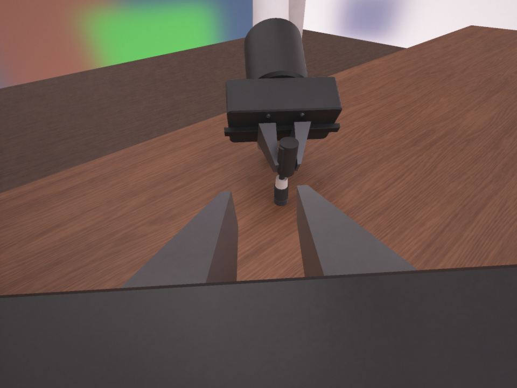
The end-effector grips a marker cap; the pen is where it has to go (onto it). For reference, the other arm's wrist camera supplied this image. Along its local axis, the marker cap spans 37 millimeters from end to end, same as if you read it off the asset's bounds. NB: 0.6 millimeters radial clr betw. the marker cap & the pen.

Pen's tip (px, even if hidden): [281, 172]
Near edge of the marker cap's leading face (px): [285, 177]
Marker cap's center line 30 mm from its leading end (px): [288, 148]
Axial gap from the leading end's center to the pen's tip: 3 mm
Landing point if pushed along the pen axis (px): [285, 173]
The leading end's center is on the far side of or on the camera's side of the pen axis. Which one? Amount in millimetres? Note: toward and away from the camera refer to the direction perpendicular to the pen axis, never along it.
Camera's side, 1 mm
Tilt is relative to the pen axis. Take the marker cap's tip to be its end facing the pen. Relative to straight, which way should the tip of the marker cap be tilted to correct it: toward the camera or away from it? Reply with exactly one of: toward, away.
toward
